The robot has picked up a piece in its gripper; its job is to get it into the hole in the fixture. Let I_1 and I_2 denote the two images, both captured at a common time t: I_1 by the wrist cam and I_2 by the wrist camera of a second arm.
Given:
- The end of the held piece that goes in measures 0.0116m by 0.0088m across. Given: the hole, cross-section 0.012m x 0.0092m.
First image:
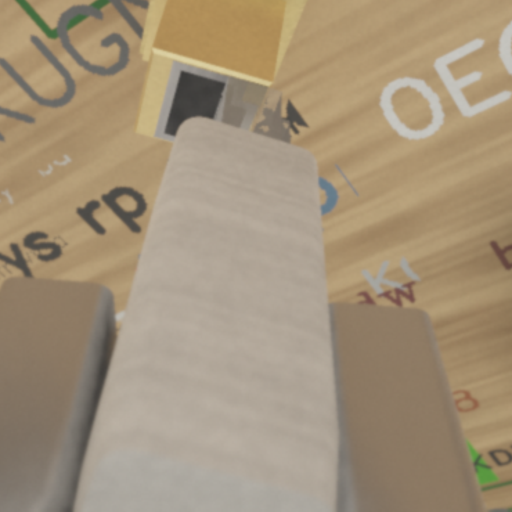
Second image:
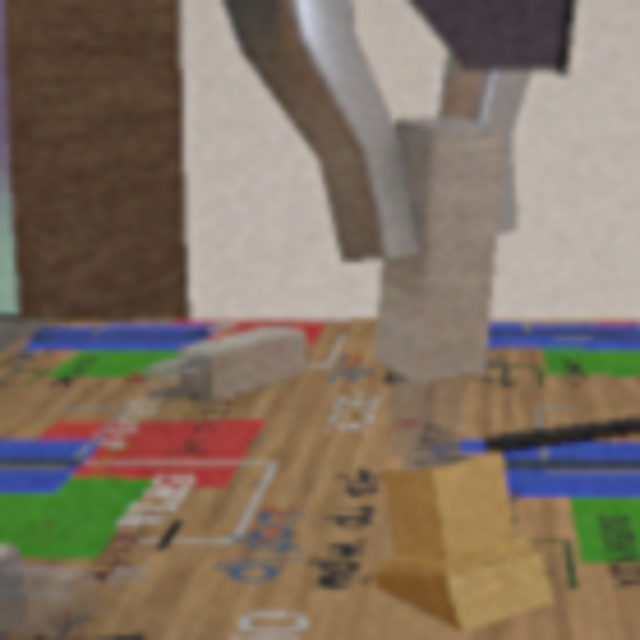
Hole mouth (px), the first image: (198, 110)
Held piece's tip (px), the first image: (240, 124)
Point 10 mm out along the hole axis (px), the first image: (183, 170)
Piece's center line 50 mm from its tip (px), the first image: (203, 461)
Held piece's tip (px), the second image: (422, 451)
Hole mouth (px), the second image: (440, 460)
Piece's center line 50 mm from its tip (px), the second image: (446, 159)
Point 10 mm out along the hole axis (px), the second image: (432, 403)
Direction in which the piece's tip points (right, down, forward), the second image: [-0.09, 0.92, 0.39]
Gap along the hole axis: 3 mm
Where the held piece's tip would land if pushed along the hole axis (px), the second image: (424, 465)
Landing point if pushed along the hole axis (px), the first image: (243, 109)
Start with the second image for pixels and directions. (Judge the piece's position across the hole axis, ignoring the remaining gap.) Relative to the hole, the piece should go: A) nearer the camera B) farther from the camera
B
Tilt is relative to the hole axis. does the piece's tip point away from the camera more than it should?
yes
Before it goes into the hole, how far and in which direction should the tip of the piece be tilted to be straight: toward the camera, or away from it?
17° toward the camera
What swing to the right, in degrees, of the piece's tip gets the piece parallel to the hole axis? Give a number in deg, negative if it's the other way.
12
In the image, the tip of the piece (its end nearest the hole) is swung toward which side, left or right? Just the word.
left
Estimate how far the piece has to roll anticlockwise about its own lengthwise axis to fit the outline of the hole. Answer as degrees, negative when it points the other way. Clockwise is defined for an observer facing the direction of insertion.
1
